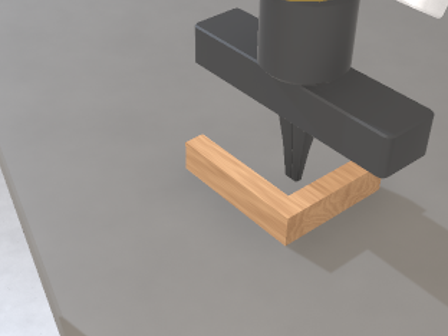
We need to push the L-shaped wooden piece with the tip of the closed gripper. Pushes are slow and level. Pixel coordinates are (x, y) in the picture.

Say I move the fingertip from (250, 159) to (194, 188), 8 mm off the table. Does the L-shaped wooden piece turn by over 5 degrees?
Yes.
